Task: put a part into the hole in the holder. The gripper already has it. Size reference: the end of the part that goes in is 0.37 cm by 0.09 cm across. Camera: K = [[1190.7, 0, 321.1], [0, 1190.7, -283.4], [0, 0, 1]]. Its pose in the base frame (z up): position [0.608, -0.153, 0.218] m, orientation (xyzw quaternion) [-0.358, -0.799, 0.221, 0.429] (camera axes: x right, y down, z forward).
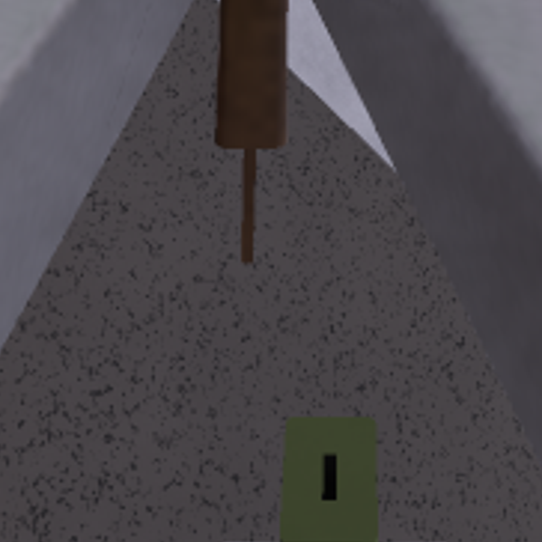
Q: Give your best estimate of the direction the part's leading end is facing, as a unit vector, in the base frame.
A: [0.03, 0.54, -0.84]

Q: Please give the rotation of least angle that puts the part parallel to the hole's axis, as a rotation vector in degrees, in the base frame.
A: [4, 1, 1]

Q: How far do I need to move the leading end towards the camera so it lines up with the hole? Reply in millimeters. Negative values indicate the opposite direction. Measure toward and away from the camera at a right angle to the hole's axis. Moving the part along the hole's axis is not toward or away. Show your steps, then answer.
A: Leading end at [247, 246], hole at [329, 476]
Gap along the axis ≈ 21.0 mm
Pushed straight in, it lands at [259, 416]
Its miss has a component of 66.7 px farther from the camera
Scale that way ≈ 10.82 px/mm
Offset = 66.7 / 10.82 = 6.2 mm
Final answer: 6.2

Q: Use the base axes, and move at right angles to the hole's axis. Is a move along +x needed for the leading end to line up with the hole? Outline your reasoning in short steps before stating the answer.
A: Move right ≈ 5.9 mm, along [-0.45, 0.72, 0.53]
Move farther from the camera ≈ -6.2 mm, along [-0.90, -0.36, -0.26]
x: 5.9 × -0.45 + -6.2 × -0.9 = 2.9 mm
Final answer: Yes

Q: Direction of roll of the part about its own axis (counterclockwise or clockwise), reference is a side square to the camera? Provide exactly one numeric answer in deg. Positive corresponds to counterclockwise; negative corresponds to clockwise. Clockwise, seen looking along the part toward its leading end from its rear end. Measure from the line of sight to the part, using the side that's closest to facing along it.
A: 2

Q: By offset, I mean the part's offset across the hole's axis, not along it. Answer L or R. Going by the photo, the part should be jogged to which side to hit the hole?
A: R

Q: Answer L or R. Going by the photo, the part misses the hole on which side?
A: L

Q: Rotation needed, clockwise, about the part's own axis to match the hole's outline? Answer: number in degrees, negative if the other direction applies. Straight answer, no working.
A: 5

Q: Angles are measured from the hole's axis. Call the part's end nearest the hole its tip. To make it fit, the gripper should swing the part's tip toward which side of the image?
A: Right
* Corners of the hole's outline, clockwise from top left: [323, 454], [337, 454], [336, 500], [322, 500]
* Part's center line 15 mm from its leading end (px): [250, 105]
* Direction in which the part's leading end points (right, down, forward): [-0.04, 0.92, 0.40]
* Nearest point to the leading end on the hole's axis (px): [322, 302]
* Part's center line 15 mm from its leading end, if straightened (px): [236, 105]
